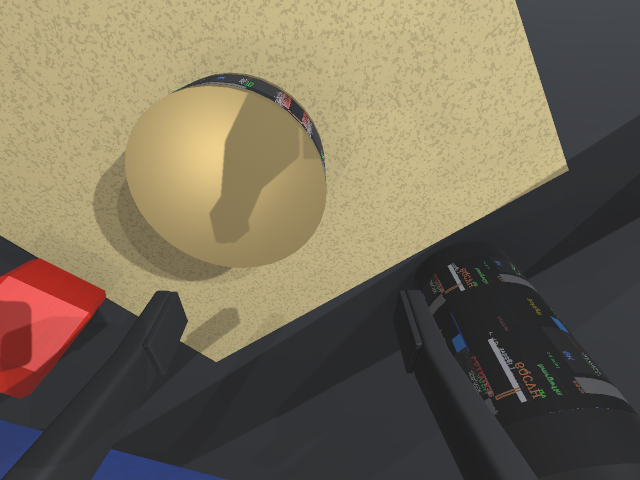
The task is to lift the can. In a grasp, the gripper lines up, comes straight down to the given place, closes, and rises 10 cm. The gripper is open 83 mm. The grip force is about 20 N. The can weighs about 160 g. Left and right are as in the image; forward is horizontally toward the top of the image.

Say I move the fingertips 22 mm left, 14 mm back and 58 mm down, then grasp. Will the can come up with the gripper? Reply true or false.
false
